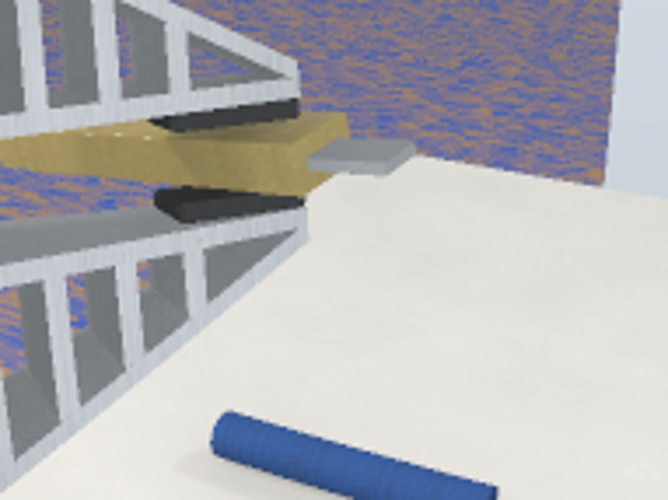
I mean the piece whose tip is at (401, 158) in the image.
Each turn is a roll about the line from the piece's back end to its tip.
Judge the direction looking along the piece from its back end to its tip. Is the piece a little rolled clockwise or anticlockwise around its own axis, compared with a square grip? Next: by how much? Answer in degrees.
Clockwise, 12°
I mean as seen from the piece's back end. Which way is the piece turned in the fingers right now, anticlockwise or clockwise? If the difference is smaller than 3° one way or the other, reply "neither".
Clockwise
